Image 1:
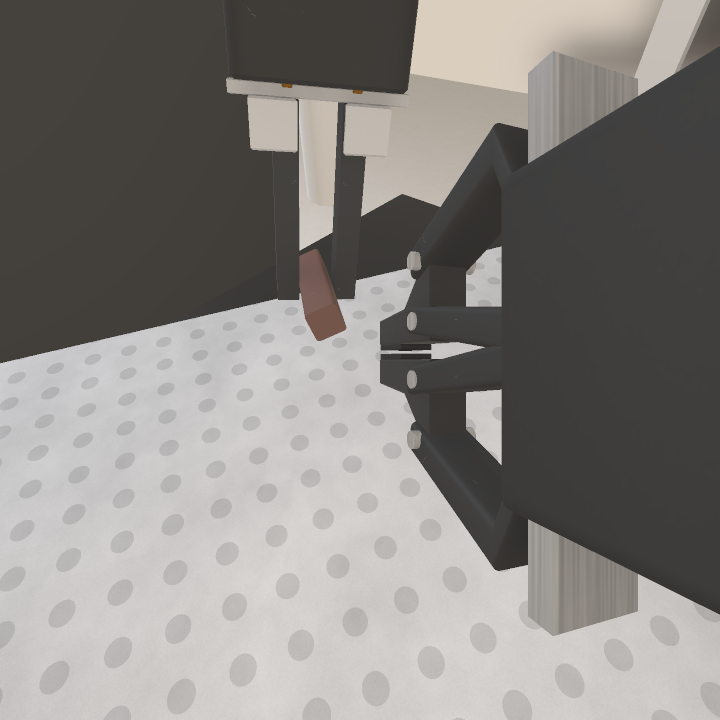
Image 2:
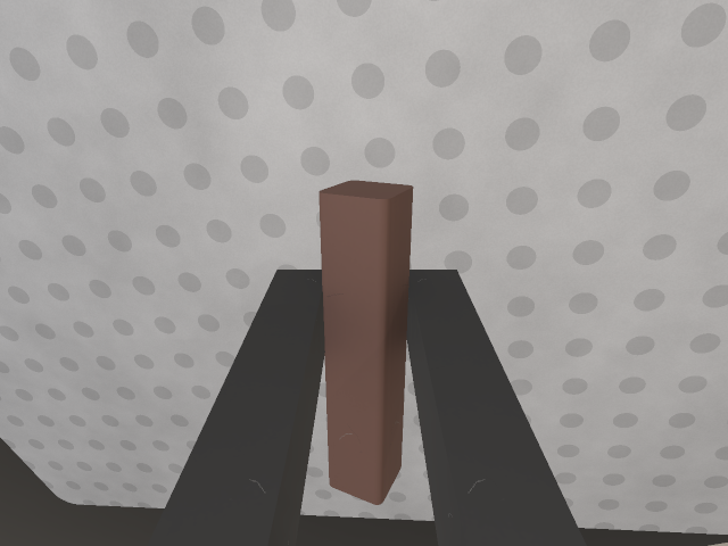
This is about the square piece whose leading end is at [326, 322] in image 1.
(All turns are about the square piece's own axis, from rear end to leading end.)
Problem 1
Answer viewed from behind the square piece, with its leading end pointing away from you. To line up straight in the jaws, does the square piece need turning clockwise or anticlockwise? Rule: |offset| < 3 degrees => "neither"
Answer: anticlockwise

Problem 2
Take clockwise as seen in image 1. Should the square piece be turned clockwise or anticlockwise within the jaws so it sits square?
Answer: clockwise
